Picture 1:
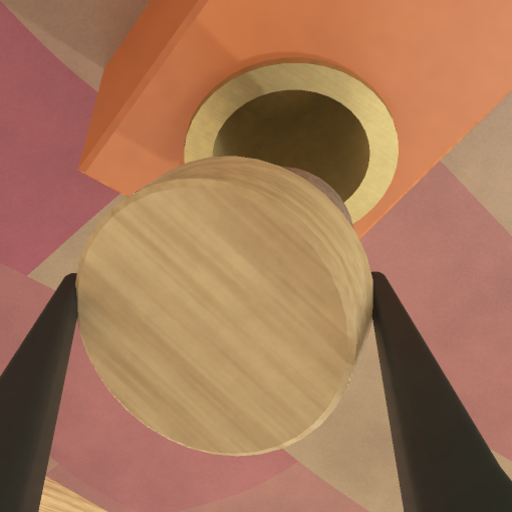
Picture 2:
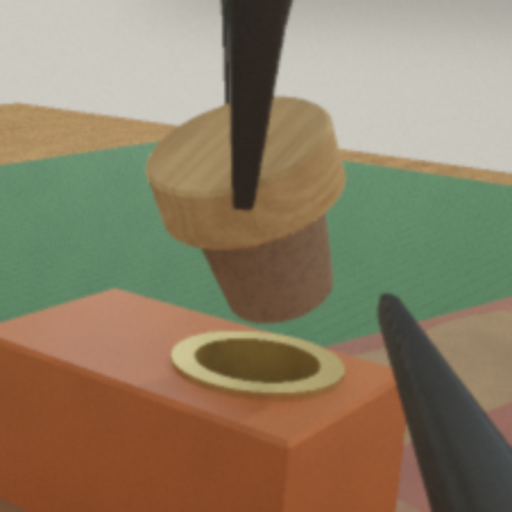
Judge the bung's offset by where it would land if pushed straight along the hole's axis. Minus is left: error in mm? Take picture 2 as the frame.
4.2 mm
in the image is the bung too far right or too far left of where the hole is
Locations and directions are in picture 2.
too far right
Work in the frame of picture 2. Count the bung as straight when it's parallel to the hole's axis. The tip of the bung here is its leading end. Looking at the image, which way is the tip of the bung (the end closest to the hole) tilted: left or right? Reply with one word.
right
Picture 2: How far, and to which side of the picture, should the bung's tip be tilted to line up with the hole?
17° to the left
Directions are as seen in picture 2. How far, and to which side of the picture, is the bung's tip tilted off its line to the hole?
17° to the right
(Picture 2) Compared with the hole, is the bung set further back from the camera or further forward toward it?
Further forward
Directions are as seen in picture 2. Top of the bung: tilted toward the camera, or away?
Toward
